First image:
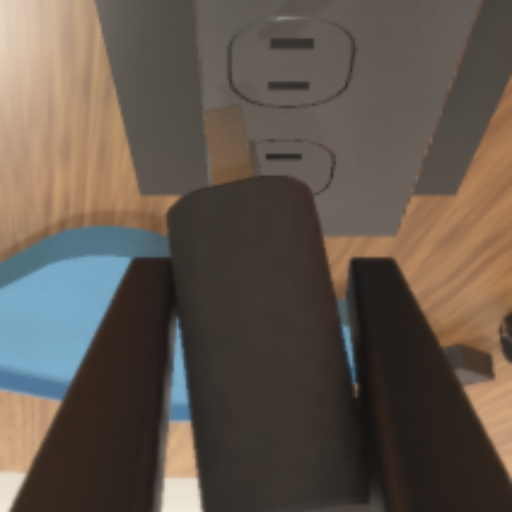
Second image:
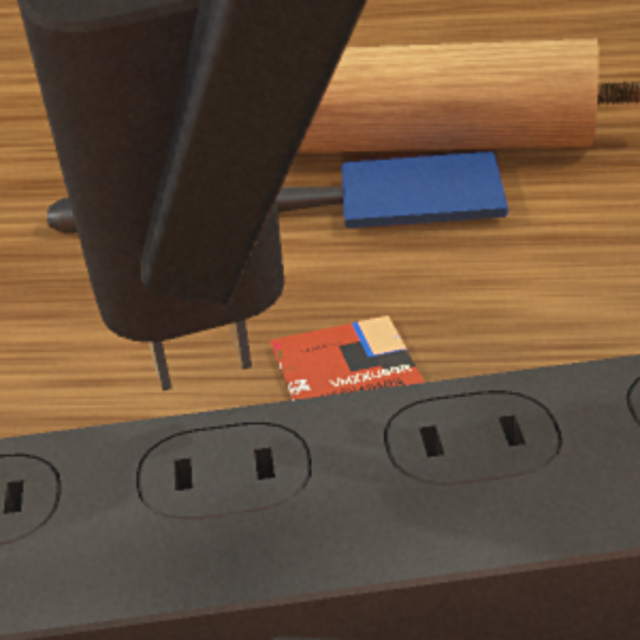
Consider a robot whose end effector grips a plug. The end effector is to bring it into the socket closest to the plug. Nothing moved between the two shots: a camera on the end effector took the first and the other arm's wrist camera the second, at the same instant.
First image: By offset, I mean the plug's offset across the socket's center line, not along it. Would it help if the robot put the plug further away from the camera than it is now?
No

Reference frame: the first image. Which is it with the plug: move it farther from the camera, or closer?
Move it closer to the camera, 0.9 mm.

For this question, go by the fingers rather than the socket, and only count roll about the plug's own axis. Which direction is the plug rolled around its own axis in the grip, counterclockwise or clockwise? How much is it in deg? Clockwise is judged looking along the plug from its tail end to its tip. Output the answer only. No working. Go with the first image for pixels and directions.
11° counterclockwise

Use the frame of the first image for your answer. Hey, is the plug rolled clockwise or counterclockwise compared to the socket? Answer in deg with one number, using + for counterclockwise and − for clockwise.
11

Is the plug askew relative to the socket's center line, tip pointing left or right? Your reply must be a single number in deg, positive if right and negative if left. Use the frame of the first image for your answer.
-9

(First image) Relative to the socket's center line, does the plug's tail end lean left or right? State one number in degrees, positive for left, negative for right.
-9

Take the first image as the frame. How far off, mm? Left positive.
10.6 mm

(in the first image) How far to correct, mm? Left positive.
-10.6 mm

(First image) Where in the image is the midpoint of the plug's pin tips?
[229, 127]

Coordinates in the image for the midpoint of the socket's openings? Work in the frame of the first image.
[290, 65]

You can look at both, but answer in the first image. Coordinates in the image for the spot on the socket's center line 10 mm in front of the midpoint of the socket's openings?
[292, 114]

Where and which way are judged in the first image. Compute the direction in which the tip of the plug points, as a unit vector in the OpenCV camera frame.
[-0.15, -0.87, 0.46]

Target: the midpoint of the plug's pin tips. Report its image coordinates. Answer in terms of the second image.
[202, 367]

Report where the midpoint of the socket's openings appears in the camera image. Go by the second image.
[223, 468]

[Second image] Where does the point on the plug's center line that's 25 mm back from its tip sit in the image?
[179, 237]

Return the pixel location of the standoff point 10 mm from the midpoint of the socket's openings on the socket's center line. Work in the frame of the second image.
[215, 417]

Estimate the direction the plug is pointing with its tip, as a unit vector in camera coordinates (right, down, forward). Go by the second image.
[0.06, 0.63, 0.77]

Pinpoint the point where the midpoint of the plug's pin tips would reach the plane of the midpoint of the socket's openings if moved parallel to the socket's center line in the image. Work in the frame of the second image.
[213, 428]

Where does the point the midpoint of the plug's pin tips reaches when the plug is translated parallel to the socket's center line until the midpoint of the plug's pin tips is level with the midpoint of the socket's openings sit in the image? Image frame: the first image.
[230, 69]

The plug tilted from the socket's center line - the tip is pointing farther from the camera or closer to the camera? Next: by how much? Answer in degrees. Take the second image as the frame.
9° farther

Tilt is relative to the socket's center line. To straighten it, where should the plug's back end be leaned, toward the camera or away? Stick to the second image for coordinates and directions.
It should be leaned away from the camera.
